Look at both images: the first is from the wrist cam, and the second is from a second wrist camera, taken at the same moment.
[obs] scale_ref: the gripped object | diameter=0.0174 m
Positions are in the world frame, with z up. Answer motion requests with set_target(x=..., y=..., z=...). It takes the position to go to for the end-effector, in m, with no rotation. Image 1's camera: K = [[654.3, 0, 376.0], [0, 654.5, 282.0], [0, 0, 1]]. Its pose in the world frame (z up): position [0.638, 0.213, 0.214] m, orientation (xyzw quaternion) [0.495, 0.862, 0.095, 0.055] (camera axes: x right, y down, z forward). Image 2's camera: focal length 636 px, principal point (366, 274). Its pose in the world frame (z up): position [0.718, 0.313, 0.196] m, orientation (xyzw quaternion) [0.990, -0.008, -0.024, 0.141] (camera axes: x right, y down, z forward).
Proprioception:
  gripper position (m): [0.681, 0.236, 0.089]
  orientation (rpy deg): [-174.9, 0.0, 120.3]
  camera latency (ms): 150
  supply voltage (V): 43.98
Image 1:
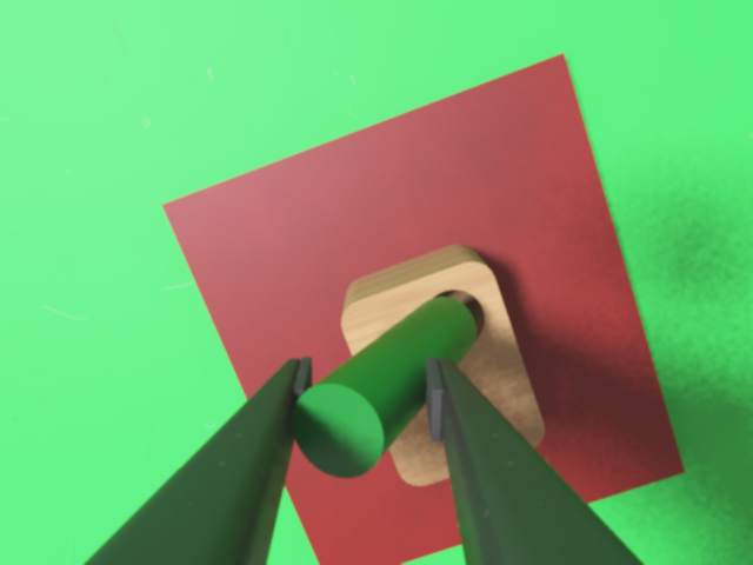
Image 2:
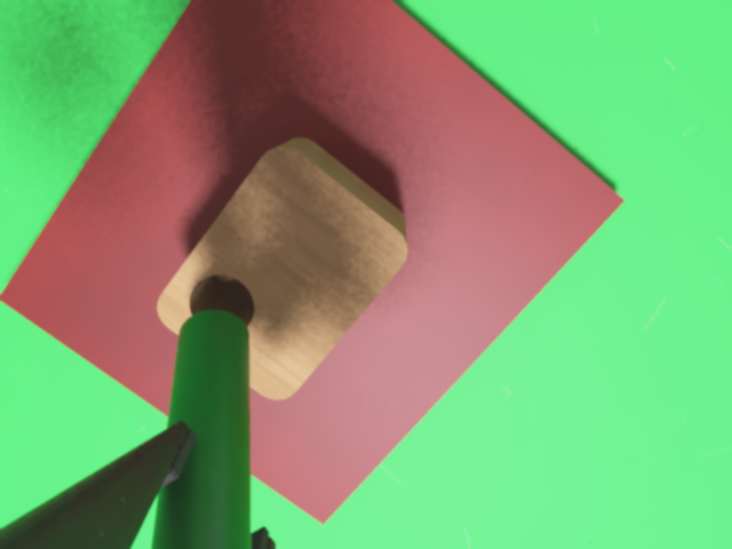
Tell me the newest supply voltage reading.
43.98 V

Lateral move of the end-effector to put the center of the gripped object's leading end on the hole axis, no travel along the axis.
set_target(x=0.680, y=0.240, z=0.089)
